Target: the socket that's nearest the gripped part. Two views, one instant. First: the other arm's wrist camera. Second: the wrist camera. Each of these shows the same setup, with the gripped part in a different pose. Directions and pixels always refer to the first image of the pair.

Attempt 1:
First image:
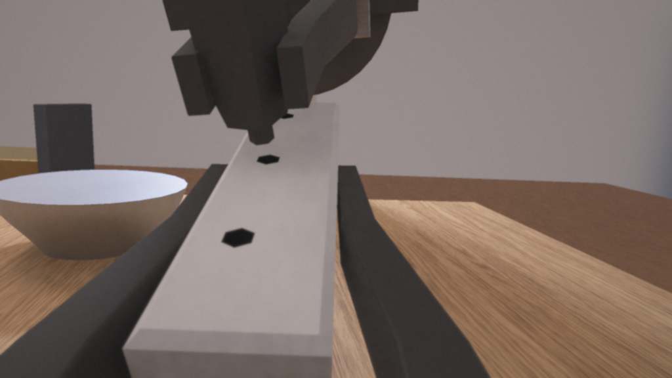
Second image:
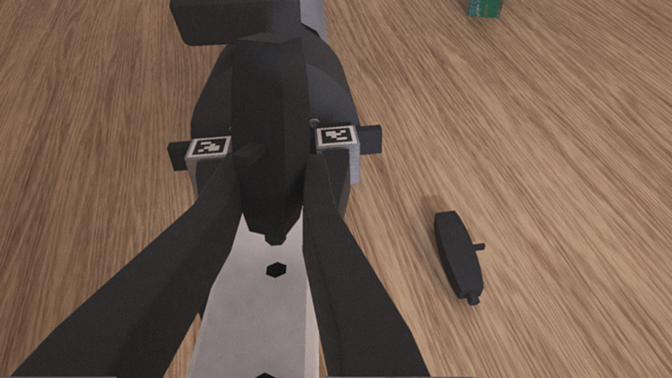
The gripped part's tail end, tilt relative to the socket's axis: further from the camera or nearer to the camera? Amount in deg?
4° nearer
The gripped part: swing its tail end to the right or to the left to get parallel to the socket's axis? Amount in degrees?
6° right
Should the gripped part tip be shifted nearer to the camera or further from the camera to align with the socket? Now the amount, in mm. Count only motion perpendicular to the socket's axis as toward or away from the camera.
3.9 mm further
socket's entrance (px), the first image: [268, 159]

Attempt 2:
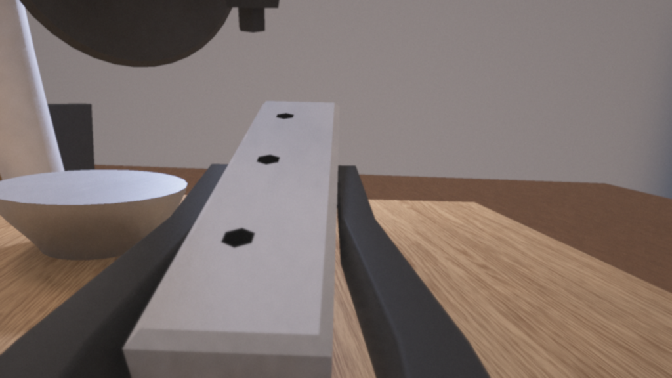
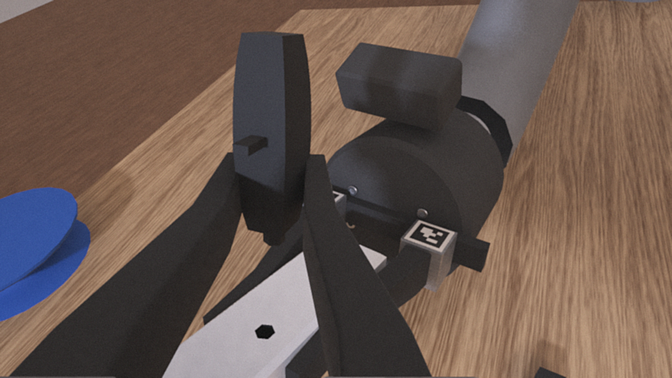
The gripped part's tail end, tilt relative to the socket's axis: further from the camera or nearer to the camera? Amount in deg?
4° nearer
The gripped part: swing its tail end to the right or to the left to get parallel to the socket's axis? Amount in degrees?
1° left
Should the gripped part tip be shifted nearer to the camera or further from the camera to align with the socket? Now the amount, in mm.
3.6 mm further
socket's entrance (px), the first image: [268, 159]
